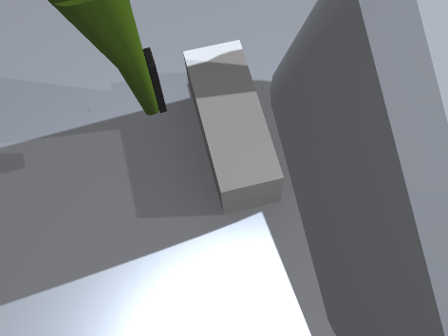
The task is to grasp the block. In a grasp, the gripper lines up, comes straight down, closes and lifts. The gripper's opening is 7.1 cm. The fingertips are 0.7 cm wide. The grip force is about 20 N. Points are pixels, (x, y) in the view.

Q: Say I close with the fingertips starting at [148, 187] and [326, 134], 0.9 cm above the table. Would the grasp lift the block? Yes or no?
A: Yes
